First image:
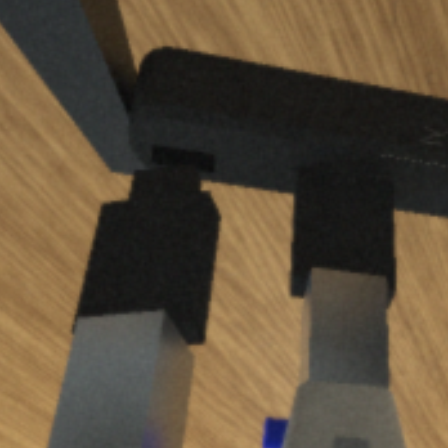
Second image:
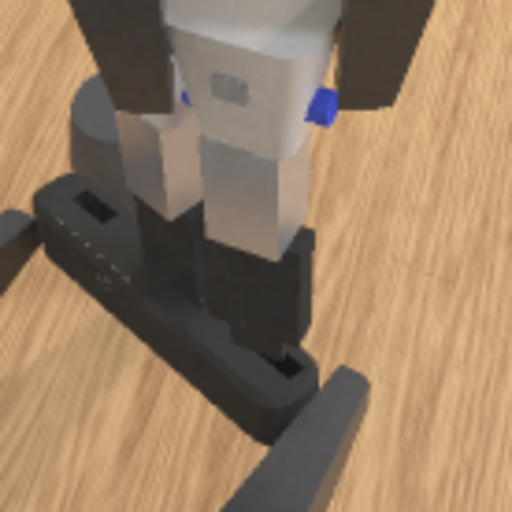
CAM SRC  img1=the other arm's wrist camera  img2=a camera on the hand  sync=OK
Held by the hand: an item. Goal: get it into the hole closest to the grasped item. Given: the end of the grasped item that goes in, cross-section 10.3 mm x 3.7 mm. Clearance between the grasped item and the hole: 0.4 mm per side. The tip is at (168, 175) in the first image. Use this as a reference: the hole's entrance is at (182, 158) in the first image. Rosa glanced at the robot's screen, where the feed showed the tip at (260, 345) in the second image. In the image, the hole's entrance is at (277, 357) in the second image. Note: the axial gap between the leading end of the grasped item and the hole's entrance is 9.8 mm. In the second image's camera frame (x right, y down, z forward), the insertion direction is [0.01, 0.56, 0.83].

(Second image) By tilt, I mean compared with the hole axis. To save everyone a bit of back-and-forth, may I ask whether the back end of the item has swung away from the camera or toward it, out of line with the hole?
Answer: Toward
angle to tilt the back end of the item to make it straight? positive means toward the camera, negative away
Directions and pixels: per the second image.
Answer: -2°
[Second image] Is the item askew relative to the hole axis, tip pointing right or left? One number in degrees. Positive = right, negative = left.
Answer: 0
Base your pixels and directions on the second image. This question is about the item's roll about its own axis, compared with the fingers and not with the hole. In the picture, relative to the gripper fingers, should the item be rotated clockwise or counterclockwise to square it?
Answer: It should be rotated counterclockwise.
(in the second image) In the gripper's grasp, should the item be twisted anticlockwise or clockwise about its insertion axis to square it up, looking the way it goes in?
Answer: Anticlockwise
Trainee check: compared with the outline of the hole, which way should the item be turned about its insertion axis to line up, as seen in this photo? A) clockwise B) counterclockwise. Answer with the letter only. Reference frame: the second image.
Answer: A
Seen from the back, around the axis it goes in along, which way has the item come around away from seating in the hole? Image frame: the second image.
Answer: Counterclockwise
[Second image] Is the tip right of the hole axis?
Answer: no
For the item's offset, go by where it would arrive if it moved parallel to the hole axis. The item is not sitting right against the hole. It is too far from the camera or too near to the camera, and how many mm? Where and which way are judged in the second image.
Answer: Too near to the camera, by 4.8 mm.
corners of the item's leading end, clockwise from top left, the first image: (135, 170), (193, 163), (200, 179), (144, 186)
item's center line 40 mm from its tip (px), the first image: (130, 382)
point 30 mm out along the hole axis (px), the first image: (163, 296)
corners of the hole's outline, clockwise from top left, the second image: (250, 347), (266, 335), (305, 367), (289, 380)
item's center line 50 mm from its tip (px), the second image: (255, 142)
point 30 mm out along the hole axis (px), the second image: (278, 252)
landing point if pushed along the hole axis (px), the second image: (261, 377)
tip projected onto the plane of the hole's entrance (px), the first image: (175, 132)
